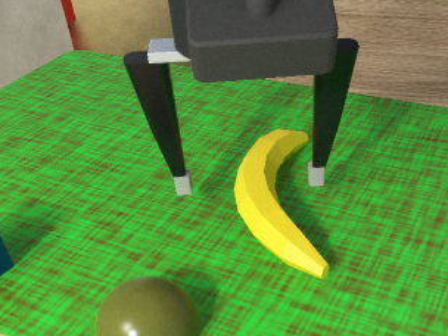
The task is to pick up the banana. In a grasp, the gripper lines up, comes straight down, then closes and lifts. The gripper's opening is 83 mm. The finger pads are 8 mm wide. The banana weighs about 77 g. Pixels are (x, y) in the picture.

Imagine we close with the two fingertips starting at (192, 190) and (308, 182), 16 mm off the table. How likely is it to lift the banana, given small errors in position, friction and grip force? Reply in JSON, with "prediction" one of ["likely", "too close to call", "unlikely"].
{"prediction": "too close to call"}
